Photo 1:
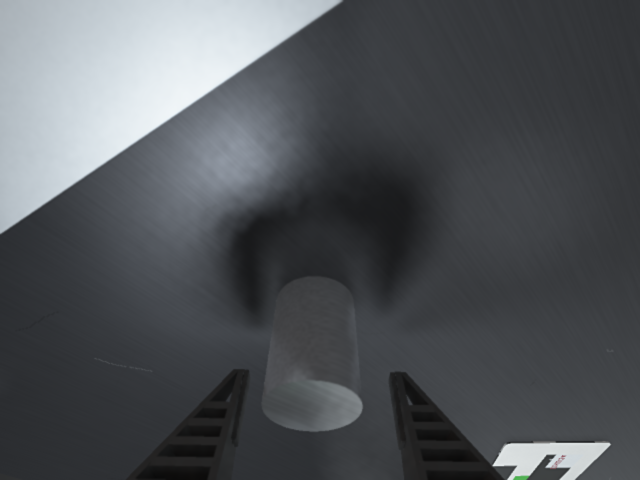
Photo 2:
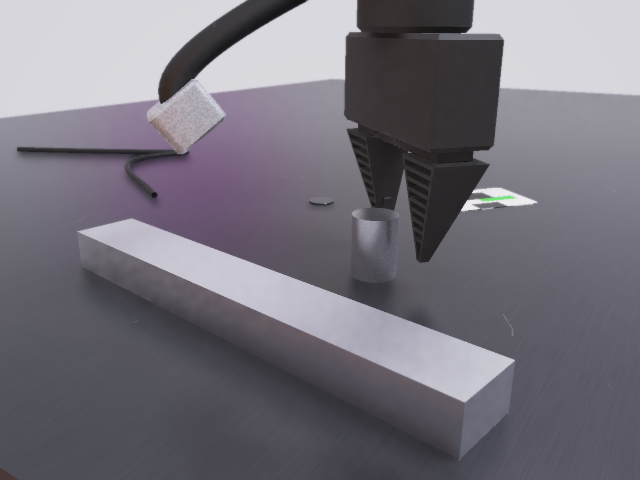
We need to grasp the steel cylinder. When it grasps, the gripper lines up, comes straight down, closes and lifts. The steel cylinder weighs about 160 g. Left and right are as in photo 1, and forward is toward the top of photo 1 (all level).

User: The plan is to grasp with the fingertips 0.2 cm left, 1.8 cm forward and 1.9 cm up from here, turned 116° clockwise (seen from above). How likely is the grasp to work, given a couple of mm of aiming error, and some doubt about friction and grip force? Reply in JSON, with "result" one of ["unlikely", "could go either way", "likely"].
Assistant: {"result": "could go either way"}
